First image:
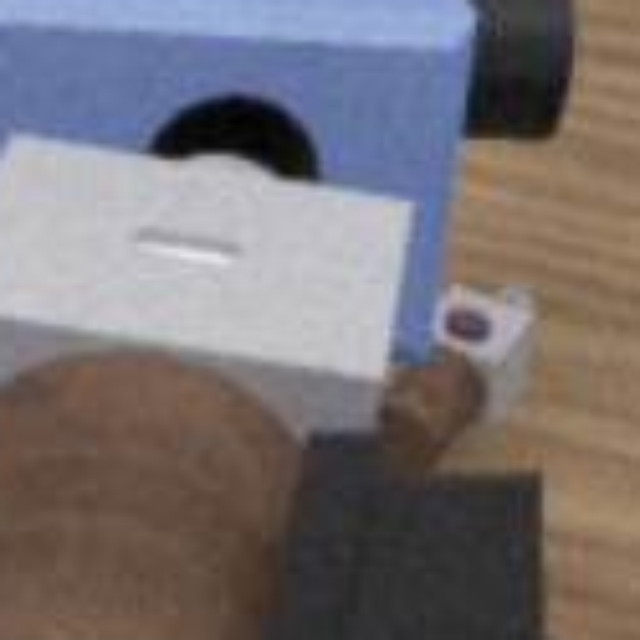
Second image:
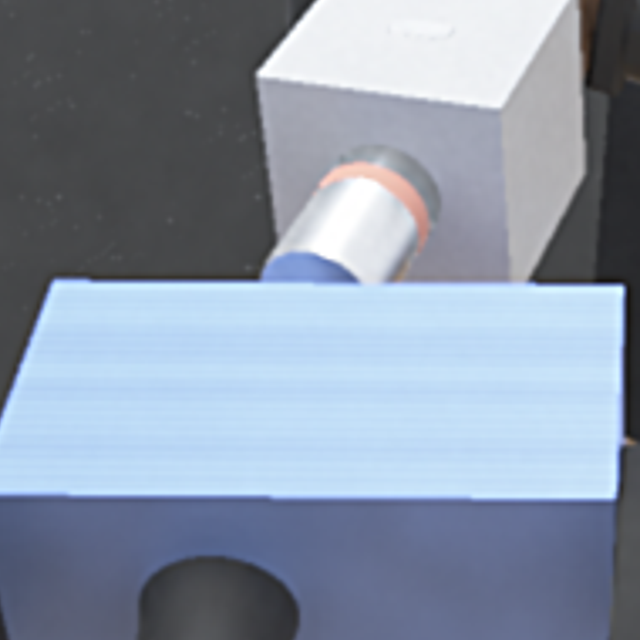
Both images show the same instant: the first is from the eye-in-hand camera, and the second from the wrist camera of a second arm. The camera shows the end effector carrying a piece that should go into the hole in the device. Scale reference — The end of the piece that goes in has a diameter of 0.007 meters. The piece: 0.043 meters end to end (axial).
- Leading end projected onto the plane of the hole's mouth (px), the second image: (299, 377)
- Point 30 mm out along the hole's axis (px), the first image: (355, 499)
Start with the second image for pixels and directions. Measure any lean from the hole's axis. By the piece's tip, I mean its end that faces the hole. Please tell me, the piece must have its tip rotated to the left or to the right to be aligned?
To the right.
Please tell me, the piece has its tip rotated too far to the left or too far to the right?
Too far to the left.
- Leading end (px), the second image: (316, 299)
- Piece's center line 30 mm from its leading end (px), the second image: (491, 34)
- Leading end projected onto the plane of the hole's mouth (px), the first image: (198, 174)
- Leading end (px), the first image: (219, 230)
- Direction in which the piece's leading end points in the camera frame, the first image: [0.00, -0.27, 0.96]
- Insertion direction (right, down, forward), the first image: [-0.26, -0.25, 0.93]
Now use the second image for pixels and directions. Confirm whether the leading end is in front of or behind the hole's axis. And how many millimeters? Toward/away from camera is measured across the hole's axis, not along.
In front, 1 mm
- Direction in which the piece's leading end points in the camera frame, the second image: [-0.26, 0.49, -0.83]
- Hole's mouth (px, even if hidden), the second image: (273, 380)
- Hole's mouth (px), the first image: (229, 180)
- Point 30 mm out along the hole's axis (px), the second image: (346, 64)
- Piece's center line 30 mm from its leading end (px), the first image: (108, 600)
